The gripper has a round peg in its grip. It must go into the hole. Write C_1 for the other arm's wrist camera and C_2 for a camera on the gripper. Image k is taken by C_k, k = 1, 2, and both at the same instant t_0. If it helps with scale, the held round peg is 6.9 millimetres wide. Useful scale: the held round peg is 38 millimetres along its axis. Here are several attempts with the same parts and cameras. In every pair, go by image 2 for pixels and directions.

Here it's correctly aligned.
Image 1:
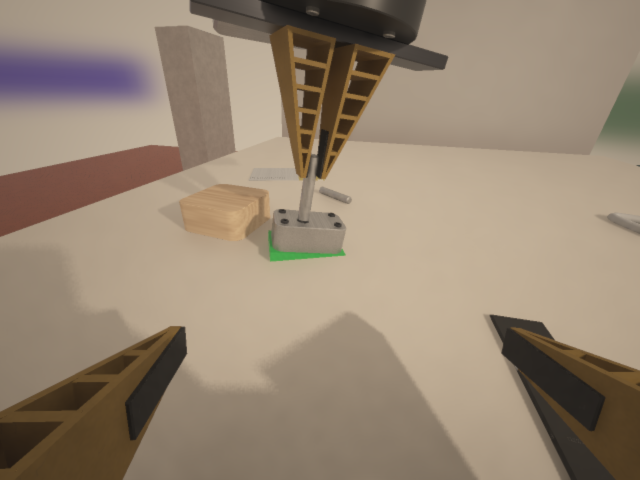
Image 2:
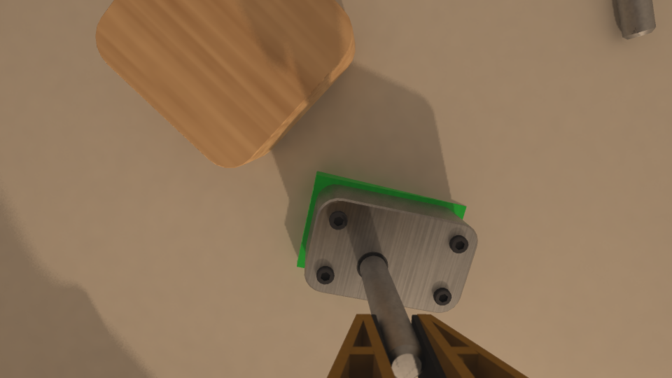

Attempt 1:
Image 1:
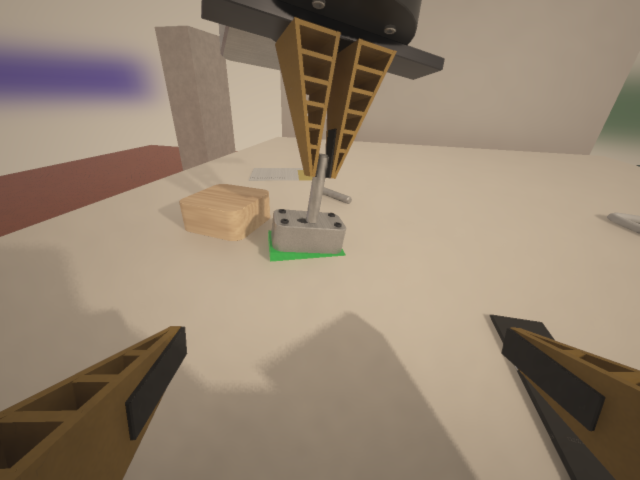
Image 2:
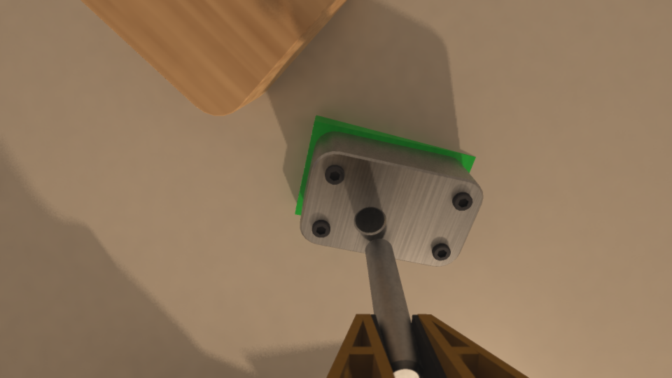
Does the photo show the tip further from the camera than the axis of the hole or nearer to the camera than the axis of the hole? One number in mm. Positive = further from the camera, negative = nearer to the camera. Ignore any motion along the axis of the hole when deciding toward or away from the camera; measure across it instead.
+7

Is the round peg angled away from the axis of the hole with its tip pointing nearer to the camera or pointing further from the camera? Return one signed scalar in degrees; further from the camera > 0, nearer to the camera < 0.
0.0

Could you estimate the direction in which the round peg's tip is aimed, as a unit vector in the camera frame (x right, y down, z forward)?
[-0.01, -0.43, 0.90]

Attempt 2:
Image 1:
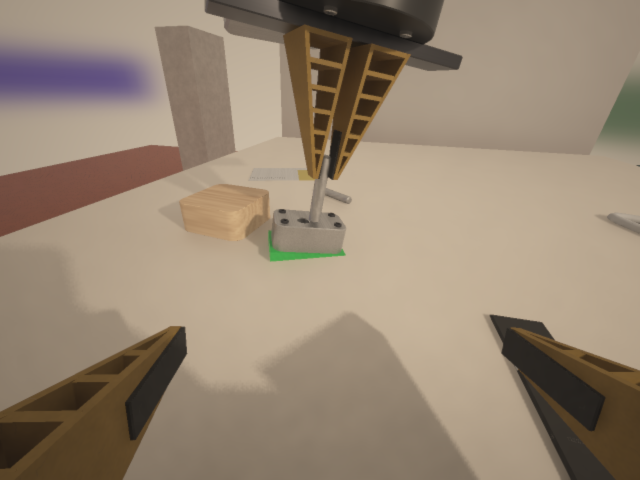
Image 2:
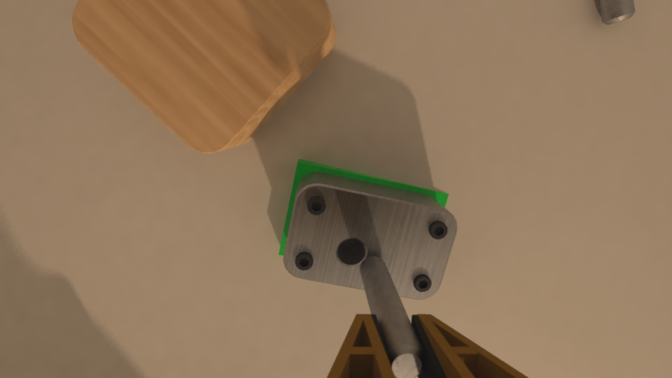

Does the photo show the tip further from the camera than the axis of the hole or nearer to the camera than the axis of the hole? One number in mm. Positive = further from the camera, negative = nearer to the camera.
+5

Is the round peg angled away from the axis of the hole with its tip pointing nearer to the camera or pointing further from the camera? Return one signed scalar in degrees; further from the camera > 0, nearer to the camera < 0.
+0.1

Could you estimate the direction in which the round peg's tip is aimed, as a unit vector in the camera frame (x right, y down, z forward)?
[-0.06, -0.23, 0.97]
